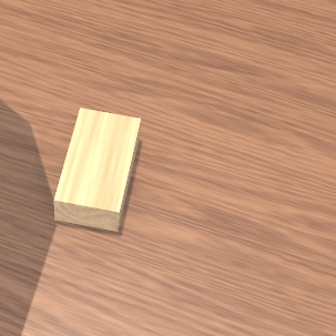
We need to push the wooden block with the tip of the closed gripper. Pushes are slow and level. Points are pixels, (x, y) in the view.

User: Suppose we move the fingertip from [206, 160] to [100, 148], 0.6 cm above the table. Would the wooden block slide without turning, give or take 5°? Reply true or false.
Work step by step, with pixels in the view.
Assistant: In the view, it goes mostly left.
The center of mass is at [98, 168].
The push's line passes above the center of mass.
Pushing left, above the center of mass, turns it counterclockwise.
Answer: false
